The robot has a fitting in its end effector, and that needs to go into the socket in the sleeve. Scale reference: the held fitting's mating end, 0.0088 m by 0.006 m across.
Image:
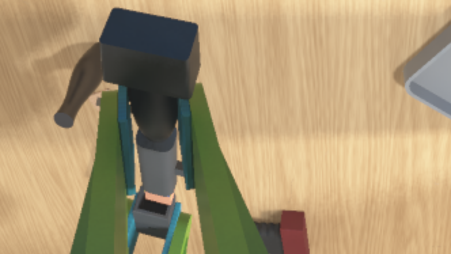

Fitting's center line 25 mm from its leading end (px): (158, 163)
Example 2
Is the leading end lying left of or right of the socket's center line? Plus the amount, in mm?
2.5 mm right
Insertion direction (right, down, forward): [0.03, 0.60, 0.80]
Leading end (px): (160, 194)
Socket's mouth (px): (154, 202)
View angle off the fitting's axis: 22 degrees
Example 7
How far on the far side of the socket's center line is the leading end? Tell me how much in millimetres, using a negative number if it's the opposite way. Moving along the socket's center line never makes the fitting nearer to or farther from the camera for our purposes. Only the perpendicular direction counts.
0.4
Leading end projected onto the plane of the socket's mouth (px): (161, 200)
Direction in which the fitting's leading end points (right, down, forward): [0.02, 0.60, 0.80]
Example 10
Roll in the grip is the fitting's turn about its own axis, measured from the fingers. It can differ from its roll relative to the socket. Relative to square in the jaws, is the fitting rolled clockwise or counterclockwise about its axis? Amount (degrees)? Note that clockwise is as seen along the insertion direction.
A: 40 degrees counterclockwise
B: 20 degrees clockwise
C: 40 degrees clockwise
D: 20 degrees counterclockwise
B
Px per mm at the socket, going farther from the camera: 2.8
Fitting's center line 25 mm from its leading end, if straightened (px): (158, 163)
